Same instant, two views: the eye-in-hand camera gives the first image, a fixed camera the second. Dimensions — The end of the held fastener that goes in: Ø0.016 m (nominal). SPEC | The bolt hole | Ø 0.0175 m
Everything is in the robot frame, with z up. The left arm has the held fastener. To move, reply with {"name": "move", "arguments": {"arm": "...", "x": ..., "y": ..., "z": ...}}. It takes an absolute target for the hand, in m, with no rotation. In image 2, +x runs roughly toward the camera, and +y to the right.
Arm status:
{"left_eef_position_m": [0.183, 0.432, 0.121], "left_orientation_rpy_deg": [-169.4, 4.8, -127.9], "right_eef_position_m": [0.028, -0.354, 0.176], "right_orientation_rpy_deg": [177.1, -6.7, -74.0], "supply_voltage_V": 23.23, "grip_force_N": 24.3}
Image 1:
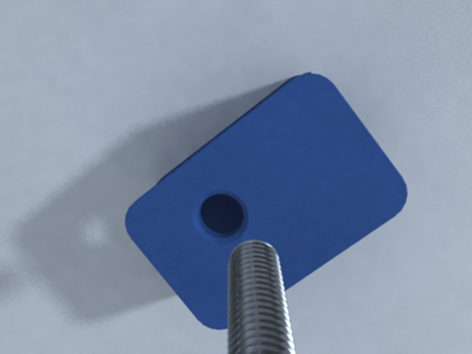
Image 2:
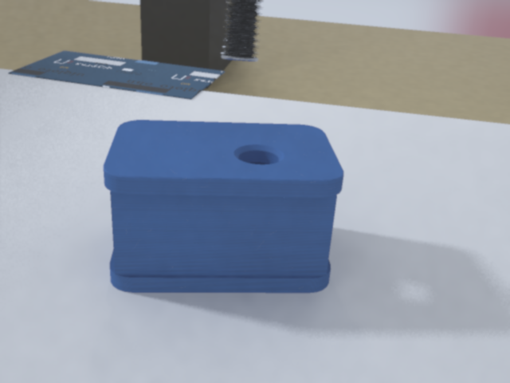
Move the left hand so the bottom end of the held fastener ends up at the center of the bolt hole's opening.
{"name": "move", "arguments": {"arm": "left", "x": 0.194, "y": 0.441, "z": 0.084}}
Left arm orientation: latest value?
[-169.4, 4.8, -127.9]
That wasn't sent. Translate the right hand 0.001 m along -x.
{"name": "move", "arguments": {"arm": "right", "x": 0.027, "y": -0.354, "z": 0.176}}
